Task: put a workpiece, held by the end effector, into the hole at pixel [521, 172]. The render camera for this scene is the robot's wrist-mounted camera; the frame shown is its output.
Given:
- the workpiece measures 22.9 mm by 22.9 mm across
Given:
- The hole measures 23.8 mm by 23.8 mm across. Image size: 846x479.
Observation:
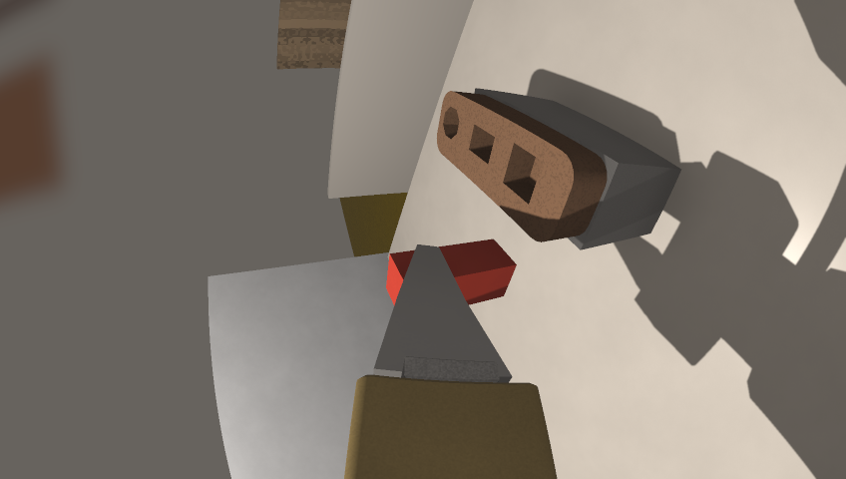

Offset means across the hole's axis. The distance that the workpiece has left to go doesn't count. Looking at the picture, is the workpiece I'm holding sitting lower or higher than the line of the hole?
lower
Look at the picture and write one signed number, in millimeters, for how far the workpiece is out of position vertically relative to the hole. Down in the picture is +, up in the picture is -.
+49 mm
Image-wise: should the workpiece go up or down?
Up
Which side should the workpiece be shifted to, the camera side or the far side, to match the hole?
The camera side, 21 mm.
